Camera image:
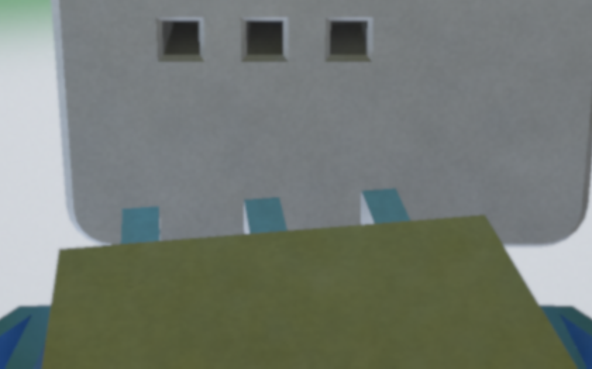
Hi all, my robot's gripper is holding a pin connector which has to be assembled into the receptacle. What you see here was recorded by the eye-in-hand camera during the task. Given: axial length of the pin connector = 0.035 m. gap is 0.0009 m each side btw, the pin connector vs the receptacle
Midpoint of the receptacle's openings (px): x=264, y=39
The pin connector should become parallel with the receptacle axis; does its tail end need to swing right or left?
Left
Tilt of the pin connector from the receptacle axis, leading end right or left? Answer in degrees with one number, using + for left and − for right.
8
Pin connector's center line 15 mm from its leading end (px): x=280, y=306
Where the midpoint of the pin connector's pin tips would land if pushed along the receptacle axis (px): x=271, y=49
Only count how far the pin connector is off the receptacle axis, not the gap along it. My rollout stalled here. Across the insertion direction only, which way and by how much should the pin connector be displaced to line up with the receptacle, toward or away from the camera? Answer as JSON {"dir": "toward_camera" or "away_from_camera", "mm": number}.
{"dir": "toward_camera", "mm": 1}
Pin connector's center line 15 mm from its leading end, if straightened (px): x=256, y=307
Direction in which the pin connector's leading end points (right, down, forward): [-0.14, -0.28, 0.95]
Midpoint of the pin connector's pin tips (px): x=261, y=214
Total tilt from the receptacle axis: 8°
